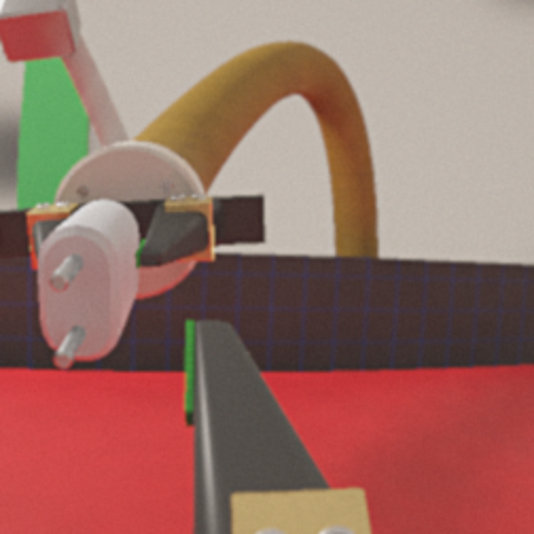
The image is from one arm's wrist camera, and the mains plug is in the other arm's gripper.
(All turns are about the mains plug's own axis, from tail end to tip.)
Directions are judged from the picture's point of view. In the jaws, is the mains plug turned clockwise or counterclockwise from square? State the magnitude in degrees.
clockwise, 4.6°

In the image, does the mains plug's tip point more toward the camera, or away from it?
toward
